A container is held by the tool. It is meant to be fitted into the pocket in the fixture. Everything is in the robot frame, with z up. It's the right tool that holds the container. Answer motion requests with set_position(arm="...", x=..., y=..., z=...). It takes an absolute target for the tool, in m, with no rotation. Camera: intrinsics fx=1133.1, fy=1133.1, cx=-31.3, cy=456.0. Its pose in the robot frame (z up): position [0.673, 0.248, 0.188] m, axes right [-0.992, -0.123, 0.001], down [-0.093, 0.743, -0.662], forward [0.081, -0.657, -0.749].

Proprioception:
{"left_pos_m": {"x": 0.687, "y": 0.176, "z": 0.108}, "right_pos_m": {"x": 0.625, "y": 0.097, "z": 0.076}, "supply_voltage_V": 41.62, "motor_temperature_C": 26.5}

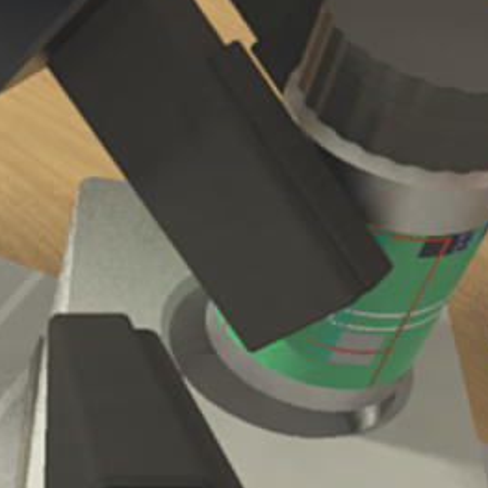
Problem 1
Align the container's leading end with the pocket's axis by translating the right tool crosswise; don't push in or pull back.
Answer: set_position(arm="right", x=0.627, y=0.096, z=0.076)
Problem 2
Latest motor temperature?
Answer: 26.5 C
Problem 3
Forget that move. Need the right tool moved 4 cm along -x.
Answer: set_position(arm="right", x=0.585, y=0.097, z=0.076)
